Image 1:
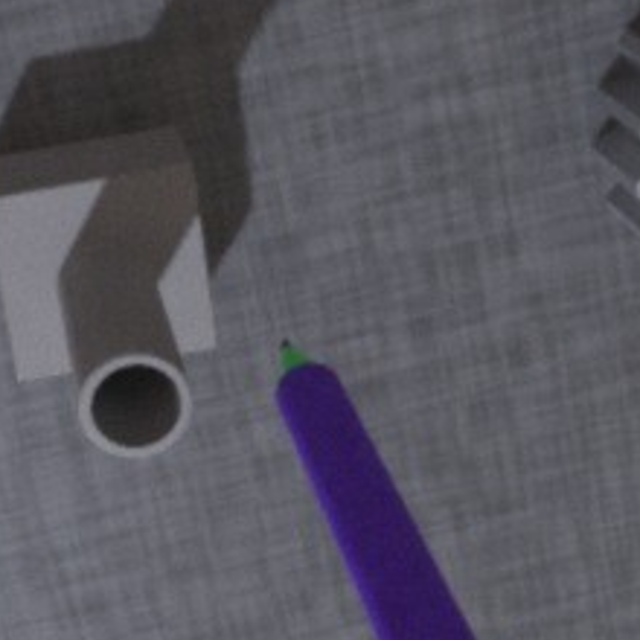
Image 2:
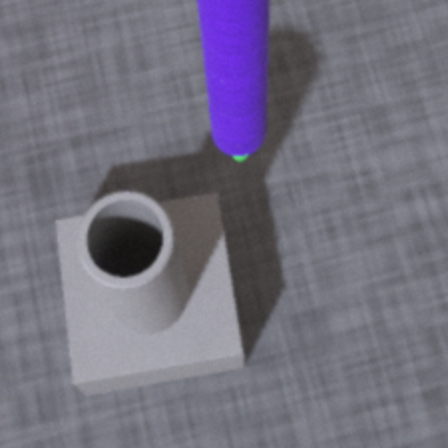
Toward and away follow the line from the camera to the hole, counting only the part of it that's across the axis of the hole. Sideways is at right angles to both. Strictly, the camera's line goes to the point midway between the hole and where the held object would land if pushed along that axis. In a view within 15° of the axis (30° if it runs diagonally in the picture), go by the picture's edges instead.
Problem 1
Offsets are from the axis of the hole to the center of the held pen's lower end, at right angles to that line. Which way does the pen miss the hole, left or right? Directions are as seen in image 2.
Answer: right
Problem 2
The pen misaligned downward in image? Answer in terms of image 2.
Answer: No
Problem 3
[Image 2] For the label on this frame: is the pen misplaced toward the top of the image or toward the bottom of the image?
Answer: Top
